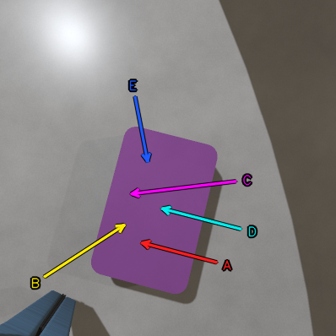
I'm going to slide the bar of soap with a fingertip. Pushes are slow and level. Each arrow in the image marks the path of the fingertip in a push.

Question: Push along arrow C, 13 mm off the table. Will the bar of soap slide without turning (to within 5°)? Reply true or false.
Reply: false

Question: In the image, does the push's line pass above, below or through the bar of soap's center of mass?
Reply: Above it

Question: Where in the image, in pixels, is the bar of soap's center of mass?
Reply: (154, 205)

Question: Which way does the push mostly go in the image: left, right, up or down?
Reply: left
